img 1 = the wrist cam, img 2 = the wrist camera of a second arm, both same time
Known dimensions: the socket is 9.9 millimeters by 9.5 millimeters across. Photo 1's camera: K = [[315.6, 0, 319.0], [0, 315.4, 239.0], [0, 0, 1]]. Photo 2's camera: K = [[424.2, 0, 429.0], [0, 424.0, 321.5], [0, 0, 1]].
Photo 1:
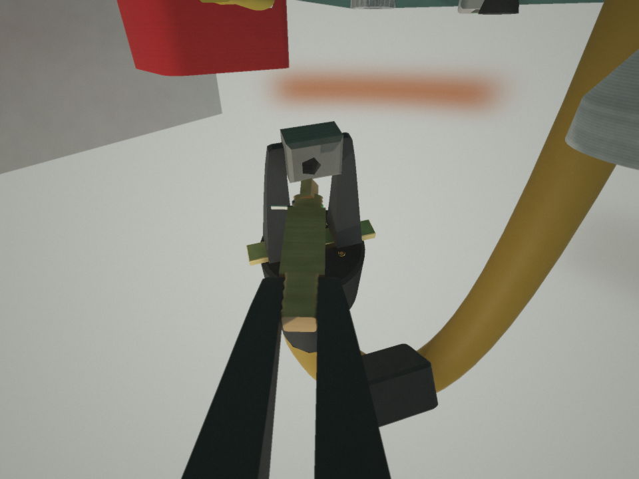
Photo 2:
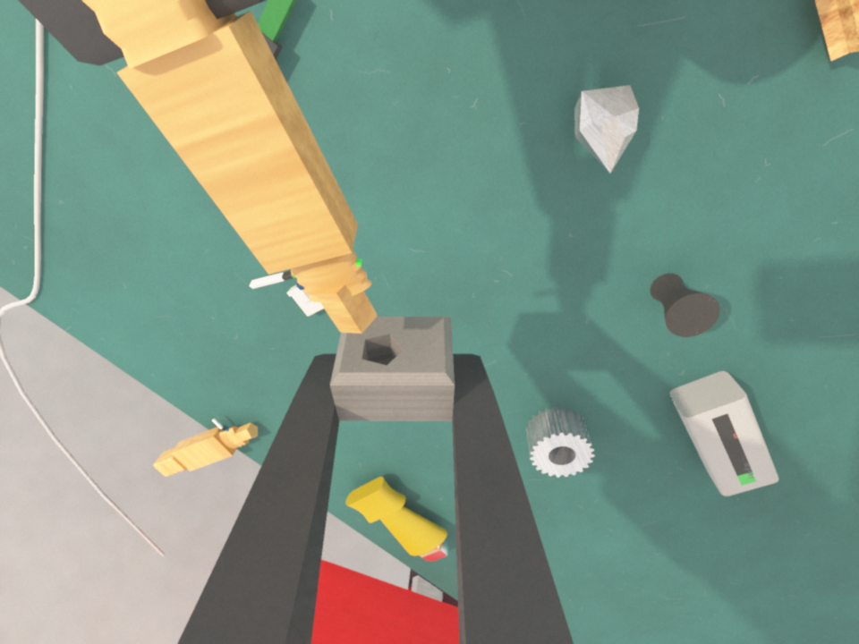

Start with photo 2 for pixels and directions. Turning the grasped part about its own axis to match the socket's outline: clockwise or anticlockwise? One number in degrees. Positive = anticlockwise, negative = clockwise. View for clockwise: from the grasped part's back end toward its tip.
0
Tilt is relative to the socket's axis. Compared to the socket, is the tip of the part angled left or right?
Right.
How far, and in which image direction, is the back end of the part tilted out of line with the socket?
17° to the left
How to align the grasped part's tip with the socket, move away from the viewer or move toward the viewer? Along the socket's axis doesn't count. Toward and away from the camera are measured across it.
Away
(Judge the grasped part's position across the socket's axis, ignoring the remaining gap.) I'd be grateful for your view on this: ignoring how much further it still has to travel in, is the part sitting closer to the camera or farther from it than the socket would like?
closer
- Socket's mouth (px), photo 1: (310, 166)
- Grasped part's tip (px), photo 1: (309, 184)
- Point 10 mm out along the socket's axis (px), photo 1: (316, 178)
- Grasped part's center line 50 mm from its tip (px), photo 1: (302, 274)
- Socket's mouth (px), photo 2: (381, 349)
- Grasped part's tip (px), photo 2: (358, 320)
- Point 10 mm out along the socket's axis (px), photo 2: (377, 317)
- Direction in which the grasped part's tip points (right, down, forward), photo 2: [0.30, 0.66, 0.69]
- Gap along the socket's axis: 11.0 mm
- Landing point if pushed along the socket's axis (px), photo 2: (364, 355)
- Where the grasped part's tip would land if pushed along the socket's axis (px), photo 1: (303, 171)
